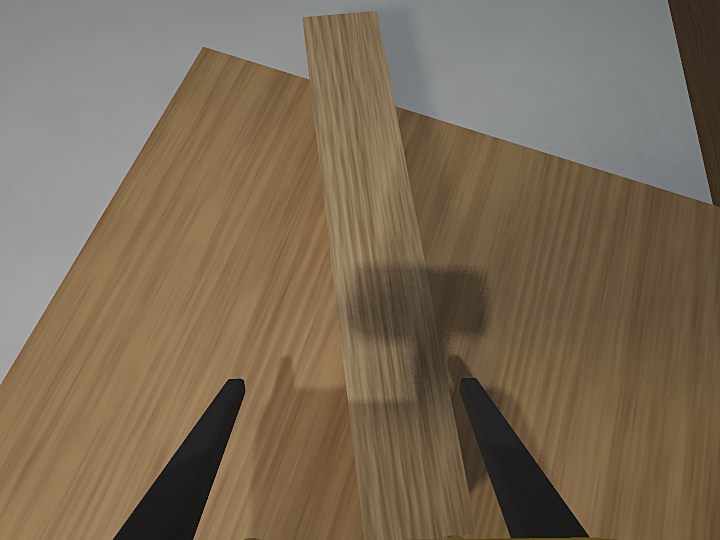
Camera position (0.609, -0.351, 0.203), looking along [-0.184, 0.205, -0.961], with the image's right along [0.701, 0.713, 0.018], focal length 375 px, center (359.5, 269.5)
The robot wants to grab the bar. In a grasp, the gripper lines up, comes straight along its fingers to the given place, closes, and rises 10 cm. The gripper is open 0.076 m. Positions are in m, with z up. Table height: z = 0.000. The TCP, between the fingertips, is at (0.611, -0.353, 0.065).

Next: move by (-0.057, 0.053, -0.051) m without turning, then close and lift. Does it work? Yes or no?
Yes

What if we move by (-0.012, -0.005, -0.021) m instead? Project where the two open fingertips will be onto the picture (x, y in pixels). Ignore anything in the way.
(230, 370) and (415, 370)

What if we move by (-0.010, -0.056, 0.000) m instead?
(92, 487) and (325, 485)

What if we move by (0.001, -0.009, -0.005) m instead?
(230, 407) and (442, 406)

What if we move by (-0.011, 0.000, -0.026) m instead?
(245, 365) and (424, 365)

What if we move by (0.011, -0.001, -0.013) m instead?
(270, 407) and (469, 406)

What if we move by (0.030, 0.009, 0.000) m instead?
(321, 430) and (541, 428)
